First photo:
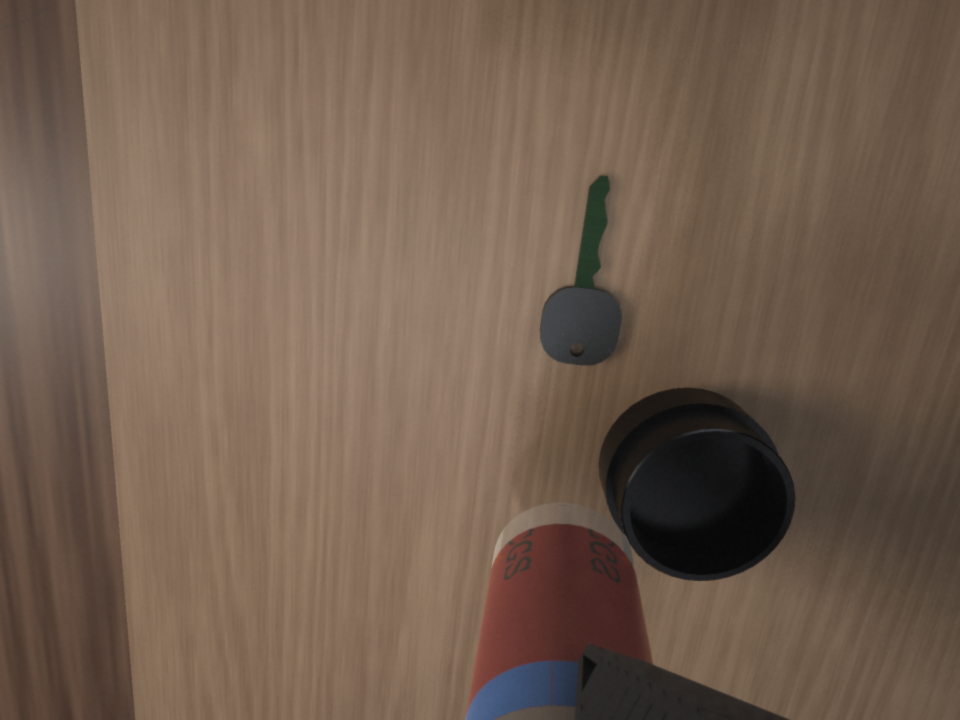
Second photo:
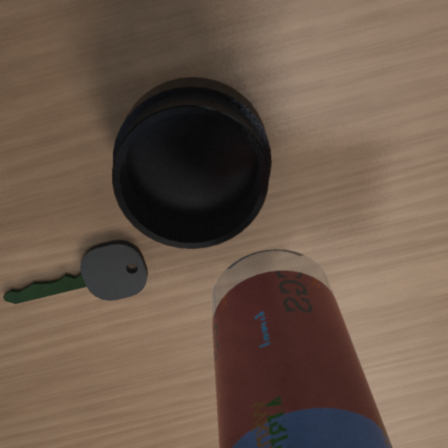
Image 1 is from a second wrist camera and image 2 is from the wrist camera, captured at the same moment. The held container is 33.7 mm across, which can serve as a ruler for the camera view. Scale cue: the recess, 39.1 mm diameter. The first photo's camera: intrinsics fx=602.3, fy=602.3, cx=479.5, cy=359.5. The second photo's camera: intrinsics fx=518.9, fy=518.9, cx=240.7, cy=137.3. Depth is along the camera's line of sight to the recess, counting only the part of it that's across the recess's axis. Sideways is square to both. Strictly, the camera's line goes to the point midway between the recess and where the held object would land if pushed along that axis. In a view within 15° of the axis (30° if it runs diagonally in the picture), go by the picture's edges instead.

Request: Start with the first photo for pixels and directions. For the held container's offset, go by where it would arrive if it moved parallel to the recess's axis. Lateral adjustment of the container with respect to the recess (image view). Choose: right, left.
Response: Right

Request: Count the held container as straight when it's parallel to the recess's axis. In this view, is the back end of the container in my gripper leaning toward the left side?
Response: Yes
